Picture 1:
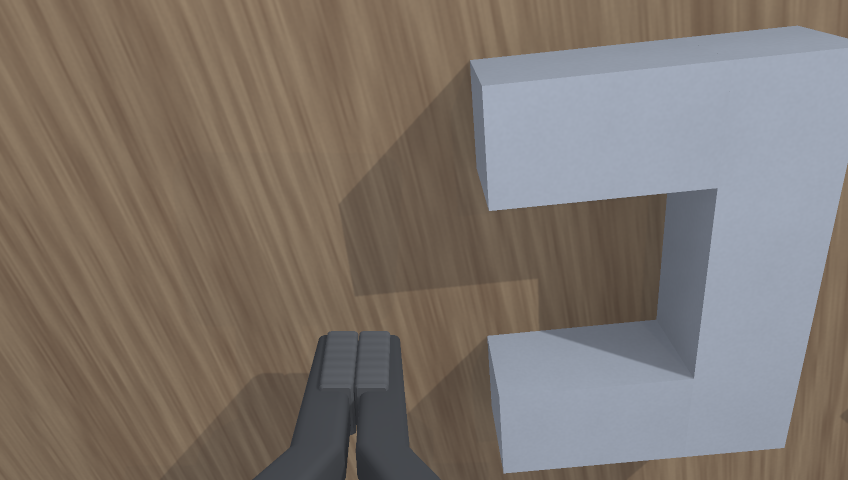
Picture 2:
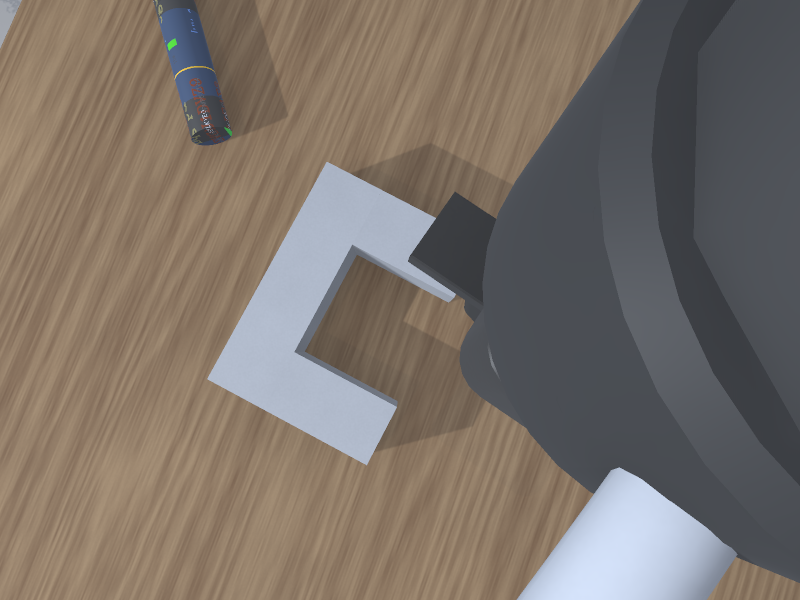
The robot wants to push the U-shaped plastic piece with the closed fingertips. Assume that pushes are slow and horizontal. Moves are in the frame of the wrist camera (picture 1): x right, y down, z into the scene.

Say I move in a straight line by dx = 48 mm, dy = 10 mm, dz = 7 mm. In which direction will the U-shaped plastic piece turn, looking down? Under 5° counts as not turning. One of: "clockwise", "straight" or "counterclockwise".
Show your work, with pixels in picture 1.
The push goes from (360, 354) to (569, 393).
In picture 1, it goes mostly right.
The center of mass is at (663, 265). Projected to the push's height, it's at (670, 275).
The push's line passes below the center of mass.
Pushing right, below the center of mass, turns it counterclockwise.
Answer: counterclockwise

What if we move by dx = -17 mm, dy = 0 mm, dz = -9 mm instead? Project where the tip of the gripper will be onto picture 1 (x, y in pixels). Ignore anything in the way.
(271, 362)

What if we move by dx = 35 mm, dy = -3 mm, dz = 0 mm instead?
(516, 341)
